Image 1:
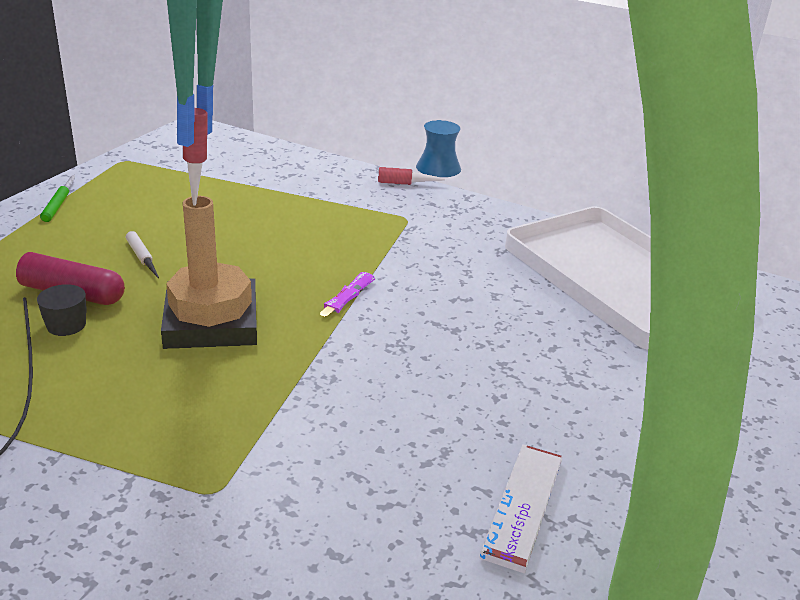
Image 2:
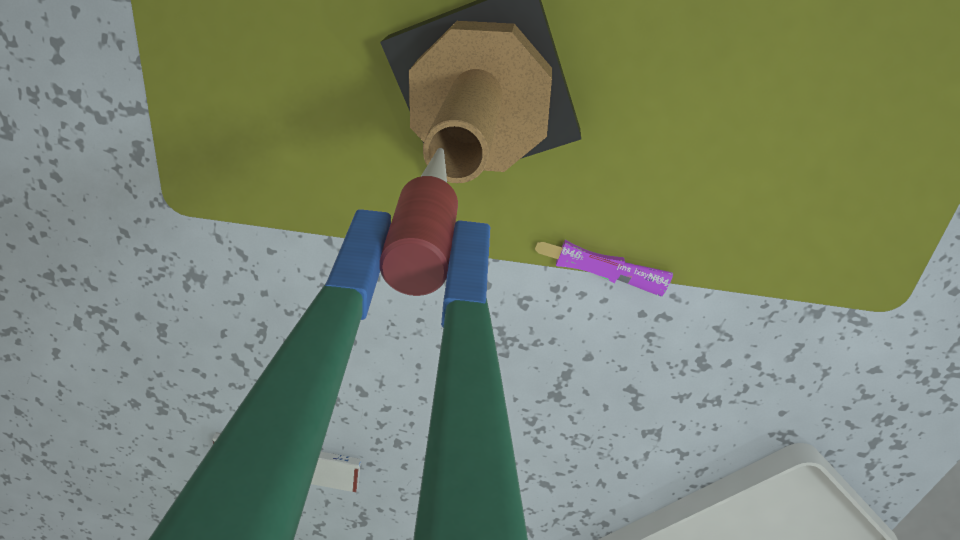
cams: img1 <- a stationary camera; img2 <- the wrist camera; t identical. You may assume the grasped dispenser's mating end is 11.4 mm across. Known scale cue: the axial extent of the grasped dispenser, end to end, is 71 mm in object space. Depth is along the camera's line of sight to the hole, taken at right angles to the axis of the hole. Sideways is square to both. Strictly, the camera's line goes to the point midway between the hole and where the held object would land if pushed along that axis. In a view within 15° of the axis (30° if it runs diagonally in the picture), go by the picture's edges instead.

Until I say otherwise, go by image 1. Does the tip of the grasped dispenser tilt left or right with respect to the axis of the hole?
left
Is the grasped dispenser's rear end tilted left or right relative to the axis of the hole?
right
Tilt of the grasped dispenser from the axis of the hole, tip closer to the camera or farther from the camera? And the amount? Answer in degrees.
1° closer
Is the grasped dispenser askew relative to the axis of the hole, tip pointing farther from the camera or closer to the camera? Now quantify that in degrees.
1° closer
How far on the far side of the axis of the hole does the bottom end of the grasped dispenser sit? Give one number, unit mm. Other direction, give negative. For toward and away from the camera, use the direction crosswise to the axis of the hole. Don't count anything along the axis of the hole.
-4.3
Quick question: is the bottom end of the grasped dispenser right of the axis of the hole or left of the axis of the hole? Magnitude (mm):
2.5 mm left
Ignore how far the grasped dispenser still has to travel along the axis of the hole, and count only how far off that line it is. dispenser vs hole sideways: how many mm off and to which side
2.5 mm, left
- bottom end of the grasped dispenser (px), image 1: (194, 204)
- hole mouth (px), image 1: (197, 202)
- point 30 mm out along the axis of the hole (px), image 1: (194, 164)
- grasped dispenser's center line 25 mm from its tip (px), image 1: (194, 172)
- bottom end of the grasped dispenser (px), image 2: (440, 151)
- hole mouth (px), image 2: (455, 152)
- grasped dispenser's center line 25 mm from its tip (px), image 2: (432, 184)
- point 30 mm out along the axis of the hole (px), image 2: (442, 188)
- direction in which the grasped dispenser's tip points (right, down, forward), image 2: [0.04, -0.55, 0.83]
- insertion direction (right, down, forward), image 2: [0.10, -0.50, 0.86]
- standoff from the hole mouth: 0.2 mm
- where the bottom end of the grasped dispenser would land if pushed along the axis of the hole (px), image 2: (440, 150)
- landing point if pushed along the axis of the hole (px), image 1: (194, 205)
